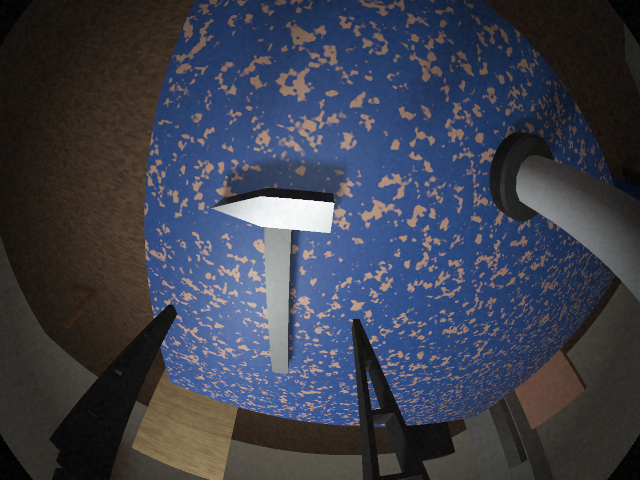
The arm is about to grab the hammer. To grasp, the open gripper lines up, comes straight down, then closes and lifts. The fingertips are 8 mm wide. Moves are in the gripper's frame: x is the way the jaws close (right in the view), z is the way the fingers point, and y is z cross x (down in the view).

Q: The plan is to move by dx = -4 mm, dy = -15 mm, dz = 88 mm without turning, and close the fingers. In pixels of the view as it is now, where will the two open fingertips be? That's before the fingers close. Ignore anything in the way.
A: (216, 226) and (338, 228)

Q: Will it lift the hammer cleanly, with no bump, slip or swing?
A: Yes

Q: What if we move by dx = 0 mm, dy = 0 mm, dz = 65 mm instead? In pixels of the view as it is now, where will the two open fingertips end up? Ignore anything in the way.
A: (212, 255) and (344, 259)

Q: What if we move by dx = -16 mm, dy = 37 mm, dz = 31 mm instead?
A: (191, 314) and (320, 325)

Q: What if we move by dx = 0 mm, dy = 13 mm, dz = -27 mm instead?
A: (164, 355) and (353, 378)

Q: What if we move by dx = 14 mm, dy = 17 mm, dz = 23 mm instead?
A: (214, 307) and (367, 315)

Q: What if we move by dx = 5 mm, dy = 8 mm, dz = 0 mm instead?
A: (186, 319) and (360, 332)

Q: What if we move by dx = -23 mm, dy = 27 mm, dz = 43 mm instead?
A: (186, 293) and (312, 303)

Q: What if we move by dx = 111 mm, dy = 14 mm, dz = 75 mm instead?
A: (347, 266) and (457, 266)

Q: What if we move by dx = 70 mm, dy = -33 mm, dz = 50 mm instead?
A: (293, 226) and (446, 231)
